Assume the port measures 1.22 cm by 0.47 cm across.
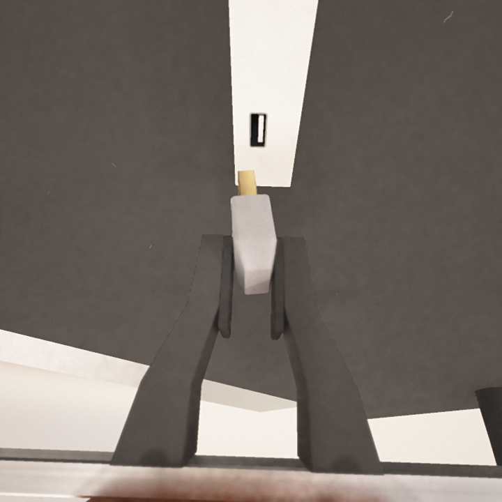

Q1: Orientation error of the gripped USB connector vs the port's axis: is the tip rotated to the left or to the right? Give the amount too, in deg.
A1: 7° left
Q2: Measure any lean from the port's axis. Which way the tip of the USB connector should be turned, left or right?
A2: It should be turned to the right.
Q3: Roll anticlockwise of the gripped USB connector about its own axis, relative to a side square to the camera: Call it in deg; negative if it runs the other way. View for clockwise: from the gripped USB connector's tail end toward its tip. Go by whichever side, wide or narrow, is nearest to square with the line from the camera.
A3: -5
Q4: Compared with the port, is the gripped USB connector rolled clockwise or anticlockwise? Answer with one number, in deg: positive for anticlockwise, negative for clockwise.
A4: 0
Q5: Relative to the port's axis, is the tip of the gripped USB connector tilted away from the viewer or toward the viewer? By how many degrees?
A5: 1° away
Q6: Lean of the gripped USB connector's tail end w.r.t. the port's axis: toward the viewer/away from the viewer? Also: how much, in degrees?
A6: 1° toward
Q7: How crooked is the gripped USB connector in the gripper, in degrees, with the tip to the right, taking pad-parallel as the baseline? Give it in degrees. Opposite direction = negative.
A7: -7
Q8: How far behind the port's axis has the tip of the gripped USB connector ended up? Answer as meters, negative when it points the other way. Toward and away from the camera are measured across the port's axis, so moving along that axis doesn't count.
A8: 0.0021
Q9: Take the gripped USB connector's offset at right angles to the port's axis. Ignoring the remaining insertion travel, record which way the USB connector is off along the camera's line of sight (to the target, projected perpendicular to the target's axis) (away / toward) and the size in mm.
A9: Away, 2.1 mm
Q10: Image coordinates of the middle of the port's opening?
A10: (258, 130)
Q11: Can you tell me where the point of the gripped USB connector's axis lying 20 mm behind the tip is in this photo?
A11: (252, 241)
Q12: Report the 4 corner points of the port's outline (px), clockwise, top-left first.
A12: (250, 113), (266, 113), (264, 146), (250, 146)
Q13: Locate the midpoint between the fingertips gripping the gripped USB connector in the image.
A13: (253, 246)
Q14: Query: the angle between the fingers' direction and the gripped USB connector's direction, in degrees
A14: 14
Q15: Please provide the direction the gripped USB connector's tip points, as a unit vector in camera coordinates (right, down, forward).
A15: [-0.09, -0.81, 0.58]
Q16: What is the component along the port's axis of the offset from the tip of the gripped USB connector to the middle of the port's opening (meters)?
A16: 0.0223
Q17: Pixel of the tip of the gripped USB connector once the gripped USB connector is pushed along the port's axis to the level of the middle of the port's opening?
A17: (248, 136)
